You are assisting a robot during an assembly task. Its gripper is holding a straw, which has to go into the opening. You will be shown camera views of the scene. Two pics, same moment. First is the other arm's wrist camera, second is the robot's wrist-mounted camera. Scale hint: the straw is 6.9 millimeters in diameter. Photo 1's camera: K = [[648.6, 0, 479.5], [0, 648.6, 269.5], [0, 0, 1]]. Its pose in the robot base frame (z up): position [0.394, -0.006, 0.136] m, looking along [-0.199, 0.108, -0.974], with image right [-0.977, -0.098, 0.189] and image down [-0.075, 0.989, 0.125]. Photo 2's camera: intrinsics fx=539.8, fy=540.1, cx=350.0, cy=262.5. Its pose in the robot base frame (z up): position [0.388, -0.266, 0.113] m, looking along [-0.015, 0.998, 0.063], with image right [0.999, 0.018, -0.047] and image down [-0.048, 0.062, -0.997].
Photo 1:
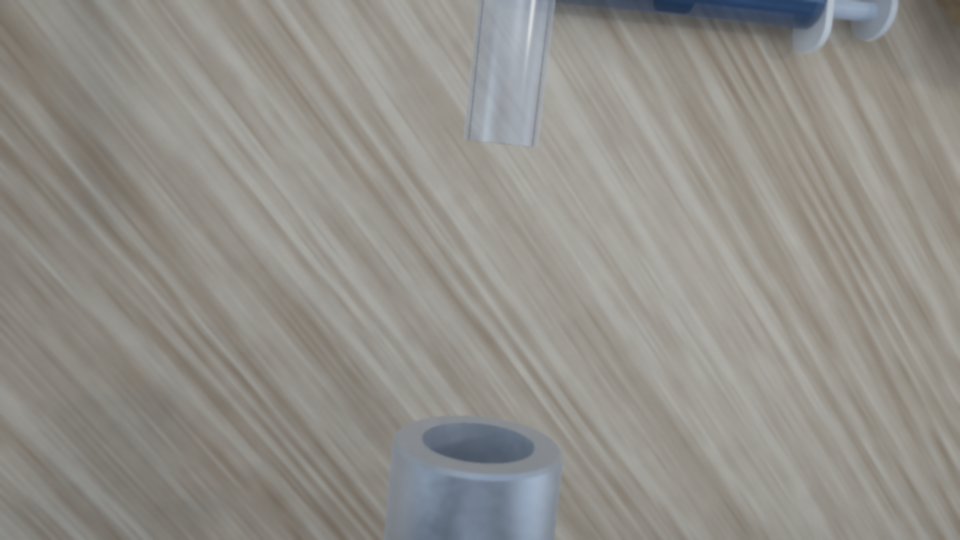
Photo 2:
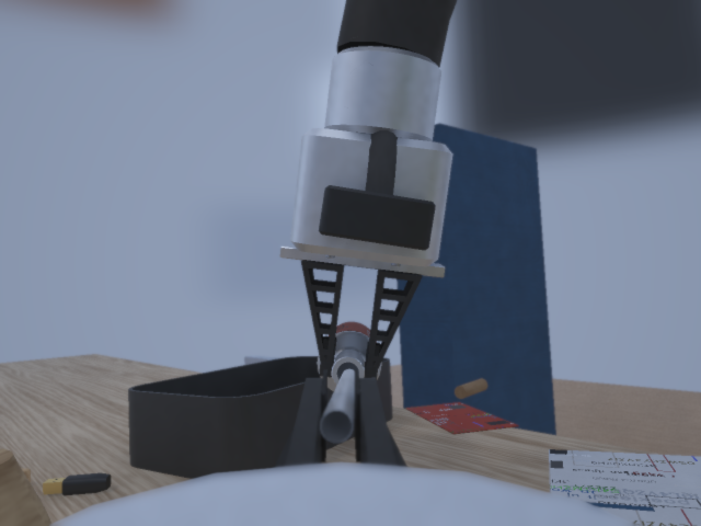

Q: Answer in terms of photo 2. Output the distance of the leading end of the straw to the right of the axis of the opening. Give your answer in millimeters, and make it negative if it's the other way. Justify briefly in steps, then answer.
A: Tip at (349, 376), opening at (348, 373)
Gap along the axis ≈ 29.8 mm
Pushed straight in, it lands at (350, 366)
Its miss has a component of 2.3 px right
Scale that way ≈ 1.92 px/mm
Offset = 2.3 / 1.92 = 1.2 mm
Answer: 1.2
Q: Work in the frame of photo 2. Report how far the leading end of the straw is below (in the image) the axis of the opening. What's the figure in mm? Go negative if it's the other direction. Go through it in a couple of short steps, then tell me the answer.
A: Tip at (349, 376), opening at (348, 373)
Gap along the axis ≈ 29.8 mm
Pushed straight in, it lands at (350, 366)
Its miss has a component of 6.8 px toward the top of the picture
Scale that way ≈ 1.93 px/mm
Offset = 6.8 / 1.93 = 3.5 mm
Answer: -3.5
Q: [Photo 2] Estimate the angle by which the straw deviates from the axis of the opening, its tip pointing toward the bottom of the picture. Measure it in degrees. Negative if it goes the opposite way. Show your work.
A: Tip at (349, 376)
50 mm back along its center line: (346, 385)
If it were straight, that would be at (346, 399)
The difference has a component of 13.4 px toward the top of the picture
At about 2.69 px/mm, that's 13.4 / 2.69 = 5.0 mm
Its back end leans asin(5.0 / 50) = 6° that way, so its tip points toward the bottom of the picture
Answer: 6
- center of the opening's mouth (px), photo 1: (478, 441)
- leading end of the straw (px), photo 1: (500, 143)
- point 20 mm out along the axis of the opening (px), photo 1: (496, 247)
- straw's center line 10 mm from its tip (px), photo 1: (512, 31)
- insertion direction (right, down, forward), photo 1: [-0.09, 0.99, 0.08]
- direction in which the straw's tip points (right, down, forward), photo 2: [0.02, 0.14, 0.99]
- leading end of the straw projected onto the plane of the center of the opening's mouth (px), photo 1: (471, 453)
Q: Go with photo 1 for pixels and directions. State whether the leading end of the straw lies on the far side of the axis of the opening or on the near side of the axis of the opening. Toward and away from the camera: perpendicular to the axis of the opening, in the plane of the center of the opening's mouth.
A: near side
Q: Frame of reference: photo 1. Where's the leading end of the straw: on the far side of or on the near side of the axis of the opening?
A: near side
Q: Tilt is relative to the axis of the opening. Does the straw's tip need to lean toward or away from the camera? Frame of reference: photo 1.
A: It needs to lean toward the camera.
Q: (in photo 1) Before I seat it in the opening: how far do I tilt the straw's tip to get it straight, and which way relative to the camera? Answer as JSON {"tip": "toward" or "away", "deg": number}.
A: {"tip": "toward", "deg": 6}
